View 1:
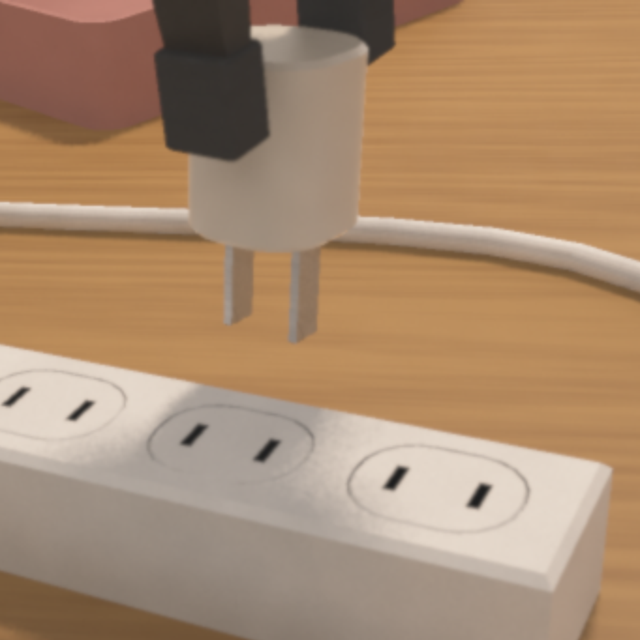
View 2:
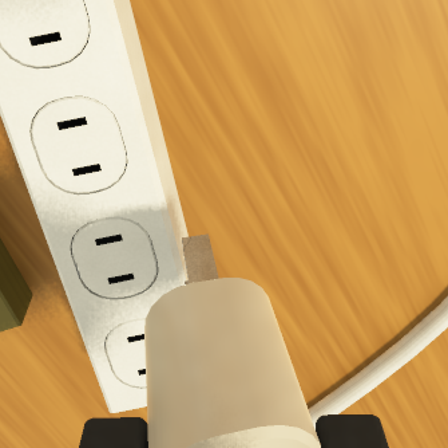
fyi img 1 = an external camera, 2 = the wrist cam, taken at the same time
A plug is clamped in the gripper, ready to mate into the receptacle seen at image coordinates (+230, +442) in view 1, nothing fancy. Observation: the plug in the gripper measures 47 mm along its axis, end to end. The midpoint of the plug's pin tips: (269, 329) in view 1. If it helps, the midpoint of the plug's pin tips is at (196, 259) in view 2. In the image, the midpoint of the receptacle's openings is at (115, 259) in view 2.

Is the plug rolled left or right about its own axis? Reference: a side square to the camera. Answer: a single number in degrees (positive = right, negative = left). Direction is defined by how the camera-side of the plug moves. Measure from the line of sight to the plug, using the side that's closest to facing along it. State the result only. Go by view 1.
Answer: -33
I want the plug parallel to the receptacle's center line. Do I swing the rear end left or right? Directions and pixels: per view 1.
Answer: Left
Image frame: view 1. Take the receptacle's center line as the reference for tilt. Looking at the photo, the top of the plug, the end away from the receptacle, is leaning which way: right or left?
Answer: right
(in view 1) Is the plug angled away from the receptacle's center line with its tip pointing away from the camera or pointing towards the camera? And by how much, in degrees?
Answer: Towards, 5°
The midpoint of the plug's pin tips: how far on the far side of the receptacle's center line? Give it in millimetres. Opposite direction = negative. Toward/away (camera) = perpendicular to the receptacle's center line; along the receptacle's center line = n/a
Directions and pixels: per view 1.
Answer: 20.8
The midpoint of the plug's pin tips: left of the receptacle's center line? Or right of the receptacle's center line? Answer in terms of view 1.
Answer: Right
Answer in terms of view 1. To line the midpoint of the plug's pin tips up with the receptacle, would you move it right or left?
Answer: Left
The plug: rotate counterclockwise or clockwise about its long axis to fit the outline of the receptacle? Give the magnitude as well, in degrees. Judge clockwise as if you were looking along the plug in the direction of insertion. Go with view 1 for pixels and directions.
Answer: Counterclockwise, 9°
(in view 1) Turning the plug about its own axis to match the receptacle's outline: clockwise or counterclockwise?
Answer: Counterclockwise
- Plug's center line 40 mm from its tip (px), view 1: (277, 87)
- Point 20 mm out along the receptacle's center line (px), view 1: (223, 329)
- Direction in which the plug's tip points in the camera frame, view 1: [0.01, 0.89, 0.47]
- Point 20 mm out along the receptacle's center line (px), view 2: (102, 327)
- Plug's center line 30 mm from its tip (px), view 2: (219, 382)
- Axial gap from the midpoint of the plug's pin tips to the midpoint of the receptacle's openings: 8.7 mm
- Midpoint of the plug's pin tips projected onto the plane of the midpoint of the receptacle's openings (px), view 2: (195, 234)
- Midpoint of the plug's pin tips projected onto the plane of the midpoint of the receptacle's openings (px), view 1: (271, 374)
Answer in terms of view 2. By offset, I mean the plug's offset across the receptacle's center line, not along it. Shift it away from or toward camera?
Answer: Away
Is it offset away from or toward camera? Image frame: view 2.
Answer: Toward
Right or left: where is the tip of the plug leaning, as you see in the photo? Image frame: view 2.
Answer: left
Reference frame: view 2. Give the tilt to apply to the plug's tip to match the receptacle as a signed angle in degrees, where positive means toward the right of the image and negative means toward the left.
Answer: +6°
